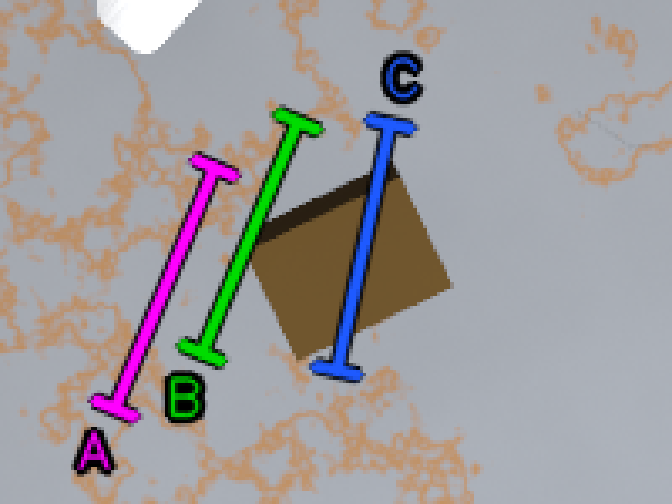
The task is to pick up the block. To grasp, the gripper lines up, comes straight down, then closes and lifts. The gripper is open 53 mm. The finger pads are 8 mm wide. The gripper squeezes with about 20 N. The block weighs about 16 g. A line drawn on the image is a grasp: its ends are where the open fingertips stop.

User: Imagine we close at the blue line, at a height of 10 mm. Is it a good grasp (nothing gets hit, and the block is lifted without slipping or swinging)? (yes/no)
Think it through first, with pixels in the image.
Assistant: Open fingertips: (337, 370) and (390, 124)
Way in: clear.
The fingers overlap it by 11 mm from their tips.
Width at the pads: 33 mm
Once gripped, the pads press on it about 5° from head-on.
Weight: about 16 g
Center of mass: (346, 257), 4 mm horizontally from the middle of where it's gripped
The pads can hold that.
Answer: yes
